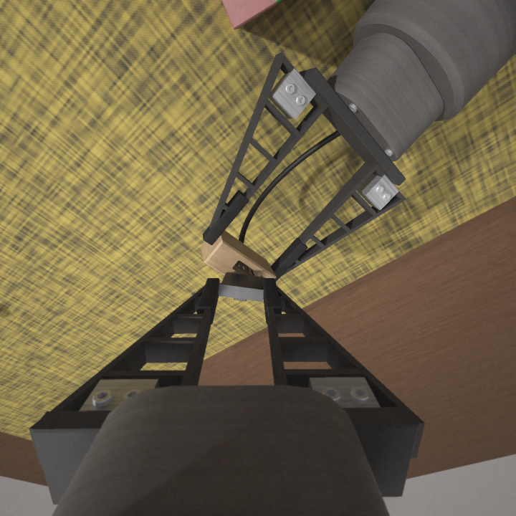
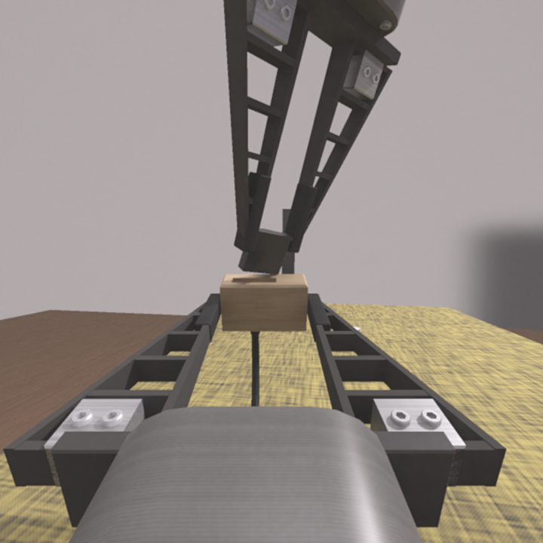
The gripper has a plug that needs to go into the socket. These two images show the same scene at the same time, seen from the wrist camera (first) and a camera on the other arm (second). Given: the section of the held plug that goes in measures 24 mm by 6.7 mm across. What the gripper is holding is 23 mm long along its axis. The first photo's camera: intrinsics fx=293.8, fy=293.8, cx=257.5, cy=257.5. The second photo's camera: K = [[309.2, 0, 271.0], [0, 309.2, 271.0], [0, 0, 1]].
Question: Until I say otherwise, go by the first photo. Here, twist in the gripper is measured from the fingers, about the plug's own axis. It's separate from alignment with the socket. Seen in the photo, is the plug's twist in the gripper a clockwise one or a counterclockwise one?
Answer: It's a clockwise twist.
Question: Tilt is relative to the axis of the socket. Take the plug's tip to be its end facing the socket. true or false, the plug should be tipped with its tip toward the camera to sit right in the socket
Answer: true
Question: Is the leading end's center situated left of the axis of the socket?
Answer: Yes
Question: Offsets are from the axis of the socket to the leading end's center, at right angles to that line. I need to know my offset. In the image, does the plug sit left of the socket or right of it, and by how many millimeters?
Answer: Left of it, 5 mm
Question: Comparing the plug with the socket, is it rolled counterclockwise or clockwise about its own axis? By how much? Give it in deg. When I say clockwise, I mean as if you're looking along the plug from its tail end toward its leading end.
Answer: 32.3° counterclockwise
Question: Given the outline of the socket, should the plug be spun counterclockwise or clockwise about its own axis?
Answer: Clockwise
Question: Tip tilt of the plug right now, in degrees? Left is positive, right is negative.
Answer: -10.2°
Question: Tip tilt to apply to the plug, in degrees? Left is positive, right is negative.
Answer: +10.2°
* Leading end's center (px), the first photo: (243, 279)
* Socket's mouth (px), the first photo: (249, 273)
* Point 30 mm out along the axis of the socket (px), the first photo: (260, 299)
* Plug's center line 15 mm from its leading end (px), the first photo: (242, 287)
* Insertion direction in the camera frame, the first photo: [-0.22, -0.43, 0.87]
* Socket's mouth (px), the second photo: (254, 280)
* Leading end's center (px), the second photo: (258, 270)
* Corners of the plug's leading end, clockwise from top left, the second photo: (237, 266), (272, 270), (278, 275), (242, 271)
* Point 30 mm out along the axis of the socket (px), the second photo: (253, 225)
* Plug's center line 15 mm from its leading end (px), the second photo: (267, 245)
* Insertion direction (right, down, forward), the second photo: [0.00, 0.94, 0.34]
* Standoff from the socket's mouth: 4 mm
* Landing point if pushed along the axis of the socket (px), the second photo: (258, 277)
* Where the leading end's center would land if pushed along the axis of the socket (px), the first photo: (242, 276)
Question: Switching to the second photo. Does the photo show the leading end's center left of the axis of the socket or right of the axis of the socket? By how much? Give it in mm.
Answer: 3 mm right
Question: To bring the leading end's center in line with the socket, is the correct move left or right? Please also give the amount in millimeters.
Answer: 3 mm left
